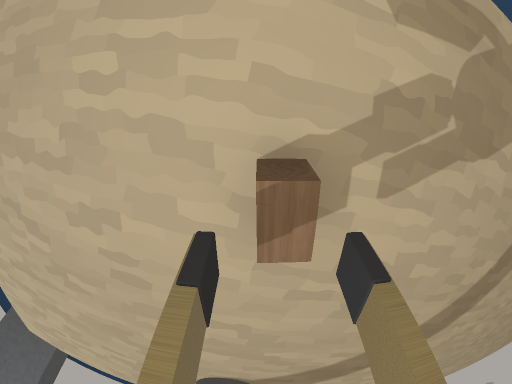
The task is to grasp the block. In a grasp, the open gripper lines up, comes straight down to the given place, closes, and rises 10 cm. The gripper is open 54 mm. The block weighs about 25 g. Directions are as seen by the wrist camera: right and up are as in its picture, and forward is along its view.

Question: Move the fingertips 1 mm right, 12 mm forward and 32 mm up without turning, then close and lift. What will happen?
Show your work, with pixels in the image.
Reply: Open fingertips: (223, 181) and (336, 183)
Their height above the table: 22 mm
Way in: clear.
The fingers overlap it by 13 mm from their tips.
Width at the pads: 27 mm
Once gripped, the pads press on it head-on.
Weight: about 25 g
Center of mass: (283, 208), 16 mm horizontally from the middle of where it's gripped
The pads can hold that.
Answer: It's held firmly, and lifts cleanly.
